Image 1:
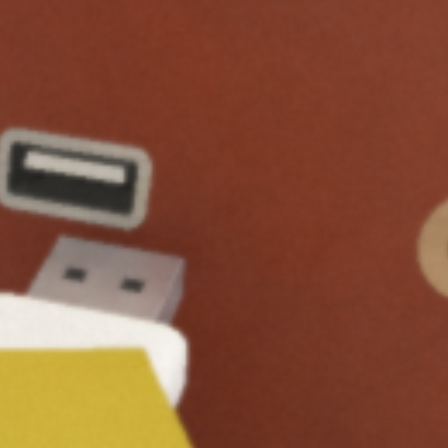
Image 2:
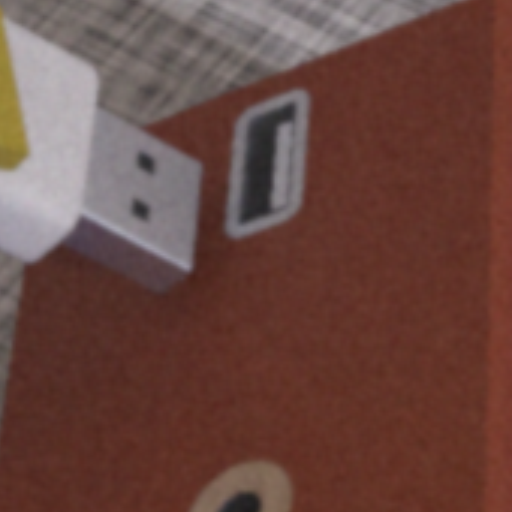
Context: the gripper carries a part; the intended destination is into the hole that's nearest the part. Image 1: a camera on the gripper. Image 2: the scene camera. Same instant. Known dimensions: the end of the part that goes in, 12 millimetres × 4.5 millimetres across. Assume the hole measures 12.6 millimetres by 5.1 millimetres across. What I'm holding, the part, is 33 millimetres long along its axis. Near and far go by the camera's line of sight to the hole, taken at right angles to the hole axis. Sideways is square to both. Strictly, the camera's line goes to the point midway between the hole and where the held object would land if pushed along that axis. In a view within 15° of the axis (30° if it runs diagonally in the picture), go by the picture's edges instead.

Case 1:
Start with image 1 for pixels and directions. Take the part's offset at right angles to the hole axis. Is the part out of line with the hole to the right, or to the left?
right
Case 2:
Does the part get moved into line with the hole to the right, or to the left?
left
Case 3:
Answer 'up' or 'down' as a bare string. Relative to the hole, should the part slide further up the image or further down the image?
up
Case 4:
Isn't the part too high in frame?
No
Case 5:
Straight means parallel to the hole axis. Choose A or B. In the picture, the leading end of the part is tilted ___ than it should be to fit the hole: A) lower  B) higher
B
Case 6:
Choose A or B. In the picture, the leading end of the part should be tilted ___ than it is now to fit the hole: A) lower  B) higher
A
